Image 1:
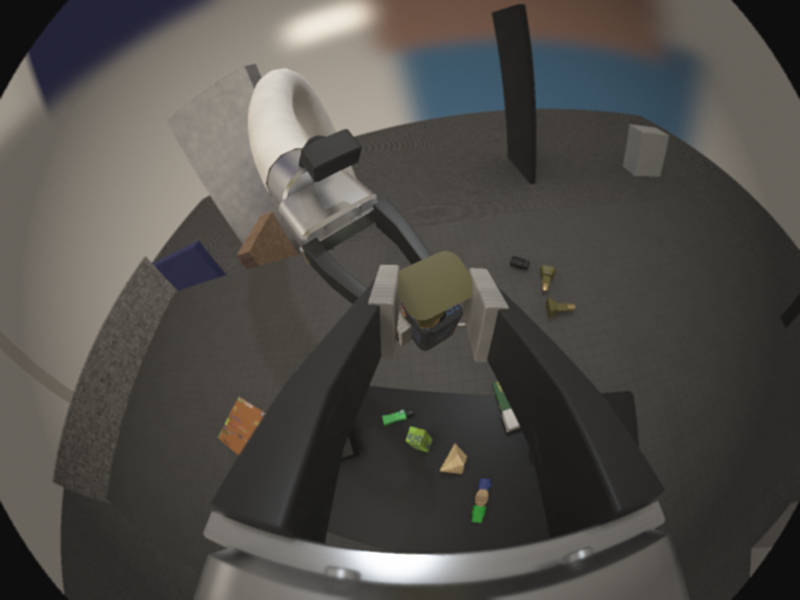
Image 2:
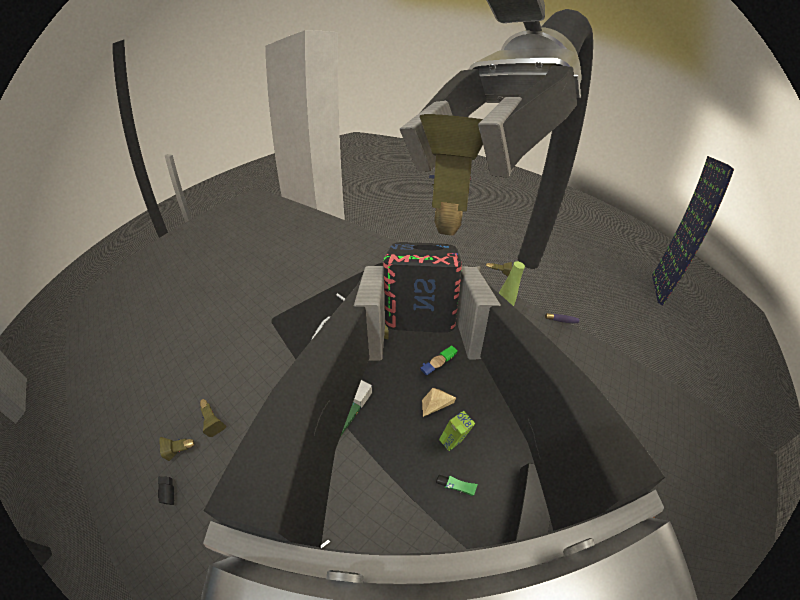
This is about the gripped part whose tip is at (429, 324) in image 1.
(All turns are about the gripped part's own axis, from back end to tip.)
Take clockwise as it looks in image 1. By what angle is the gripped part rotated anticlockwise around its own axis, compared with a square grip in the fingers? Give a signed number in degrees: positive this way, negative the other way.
30
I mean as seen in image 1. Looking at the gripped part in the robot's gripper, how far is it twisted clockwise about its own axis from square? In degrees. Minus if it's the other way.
-30
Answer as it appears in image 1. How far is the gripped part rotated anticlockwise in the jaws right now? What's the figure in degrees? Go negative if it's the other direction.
30
